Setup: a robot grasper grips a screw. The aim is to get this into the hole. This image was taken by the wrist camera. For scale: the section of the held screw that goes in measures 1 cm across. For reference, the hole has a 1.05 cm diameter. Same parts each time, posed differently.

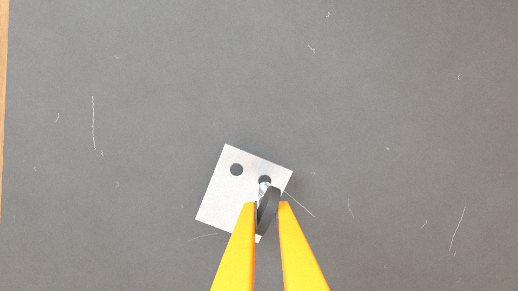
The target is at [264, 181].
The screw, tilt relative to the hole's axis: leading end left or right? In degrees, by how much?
0°
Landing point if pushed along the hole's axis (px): [264, 181]
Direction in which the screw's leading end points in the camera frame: [0.02, -0.23, 0.97]

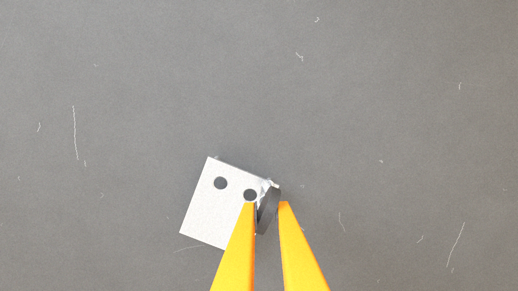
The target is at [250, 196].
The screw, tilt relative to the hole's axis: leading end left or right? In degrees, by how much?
Right, 2°
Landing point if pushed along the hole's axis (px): [267, 185]
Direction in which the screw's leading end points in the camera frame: [0.07, -0.28, 0.96]

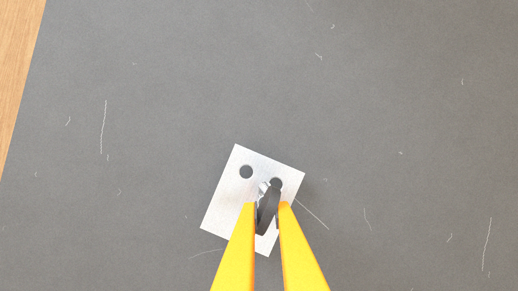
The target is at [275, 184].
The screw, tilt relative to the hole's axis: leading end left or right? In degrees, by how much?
0°
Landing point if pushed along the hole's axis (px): [265, 186]
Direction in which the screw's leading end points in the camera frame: [0.02, -0.23, 0.97]
